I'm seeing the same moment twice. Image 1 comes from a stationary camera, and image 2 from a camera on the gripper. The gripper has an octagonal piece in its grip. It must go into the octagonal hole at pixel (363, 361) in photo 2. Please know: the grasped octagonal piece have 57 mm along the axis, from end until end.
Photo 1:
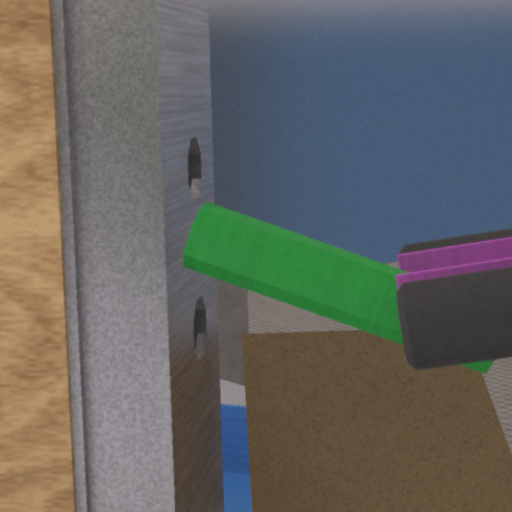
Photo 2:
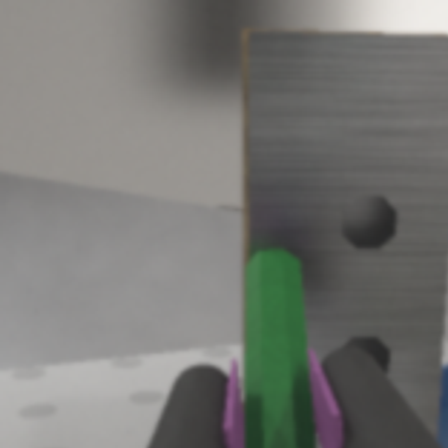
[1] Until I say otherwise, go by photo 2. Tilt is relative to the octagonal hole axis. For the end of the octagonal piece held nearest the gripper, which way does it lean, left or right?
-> left
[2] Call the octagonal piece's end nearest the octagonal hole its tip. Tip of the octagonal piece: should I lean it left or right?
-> Left.
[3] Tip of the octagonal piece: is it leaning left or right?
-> Right.
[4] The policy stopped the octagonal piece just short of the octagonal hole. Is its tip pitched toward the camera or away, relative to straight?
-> Its tip is pitched toward the camera.
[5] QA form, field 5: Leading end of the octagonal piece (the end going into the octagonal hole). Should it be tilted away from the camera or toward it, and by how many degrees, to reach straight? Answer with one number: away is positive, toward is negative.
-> 19°
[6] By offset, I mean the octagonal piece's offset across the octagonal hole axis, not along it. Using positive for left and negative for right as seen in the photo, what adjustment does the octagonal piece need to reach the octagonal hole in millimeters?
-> -13.6 mm
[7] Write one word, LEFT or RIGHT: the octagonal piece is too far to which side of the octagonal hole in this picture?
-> LEFT
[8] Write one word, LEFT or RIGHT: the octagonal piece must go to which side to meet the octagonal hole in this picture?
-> RIGHT
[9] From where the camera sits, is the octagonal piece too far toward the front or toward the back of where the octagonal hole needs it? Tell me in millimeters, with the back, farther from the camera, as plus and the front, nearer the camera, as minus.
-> -26.9 mm
